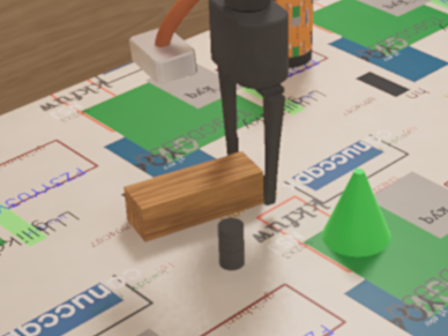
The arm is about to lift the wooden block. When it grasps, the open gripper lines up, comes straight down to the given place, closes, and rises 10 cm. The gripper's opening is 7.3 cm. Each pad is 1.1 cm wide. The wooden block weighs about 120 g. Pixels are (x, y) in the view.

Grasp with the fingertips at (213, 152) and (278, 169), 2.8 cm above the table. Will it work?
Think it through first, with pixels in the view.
Way in: clear.
The fingers overlap it by 1.0 cm from their tips.
They meet a corner or a slope.
That's too steep for friction to hold.
Answer: No.
